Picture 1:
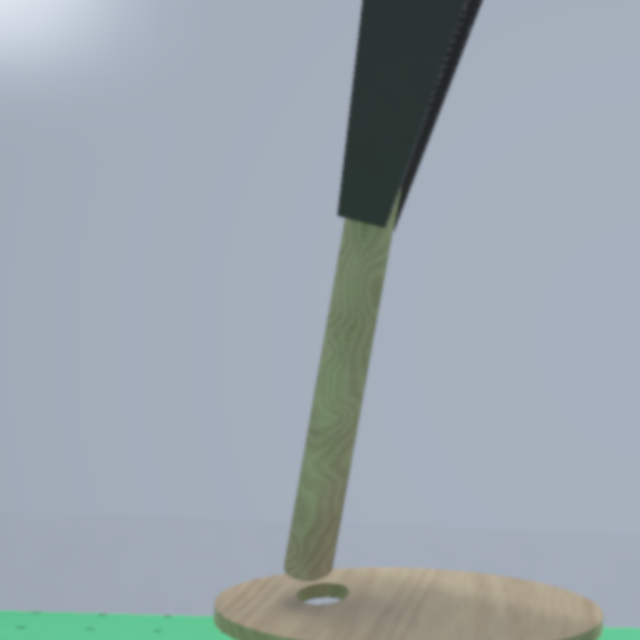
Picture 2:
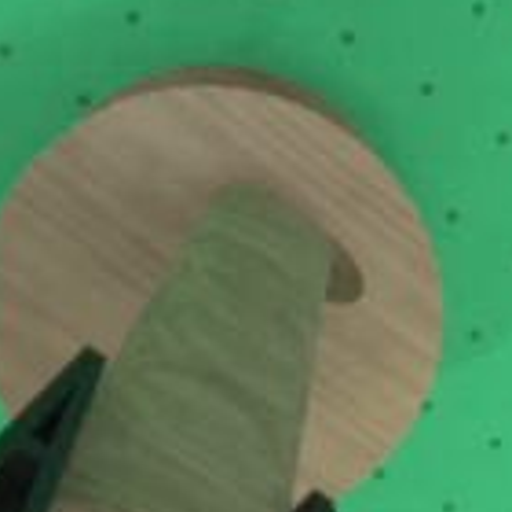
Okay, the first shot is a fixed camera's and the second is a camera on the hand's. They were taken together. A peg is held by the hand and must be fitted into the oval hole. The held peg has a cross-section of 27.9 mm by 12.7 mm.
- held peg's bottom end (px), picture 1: [308, 566]
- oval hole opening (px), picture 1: [322, 593]
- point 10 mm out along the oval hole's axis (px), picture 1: [325, 557]
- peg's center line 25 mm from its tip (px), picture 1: [324, 476]
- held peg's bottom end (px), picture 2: [273, 228]
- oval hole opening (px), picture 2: [308, 258]
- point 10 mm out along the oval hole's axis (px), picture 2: [311, 272]
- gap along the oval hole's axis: 10 mm
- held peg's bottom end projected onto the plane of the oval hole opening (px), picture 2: [272, 217]
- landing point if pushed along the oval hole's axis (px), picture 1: [306, 601]
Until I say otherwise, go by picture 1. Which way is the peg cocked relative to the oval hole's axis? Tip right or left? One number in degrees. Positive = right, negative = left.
-6
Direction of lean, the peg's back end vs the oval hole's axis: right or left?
right
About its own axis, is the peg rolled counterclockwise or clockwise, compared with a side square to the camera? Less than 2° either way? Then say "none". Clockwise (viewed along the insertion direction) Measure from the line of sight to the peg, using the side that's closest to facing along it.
clockwise
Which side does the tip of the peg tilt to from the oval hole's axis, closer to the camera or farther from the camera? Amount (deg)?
6° farther
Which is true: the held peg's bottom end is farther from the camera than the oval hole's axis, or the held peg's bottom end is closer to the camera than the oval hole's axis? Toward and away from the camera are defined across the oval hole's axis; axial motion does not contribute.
closer
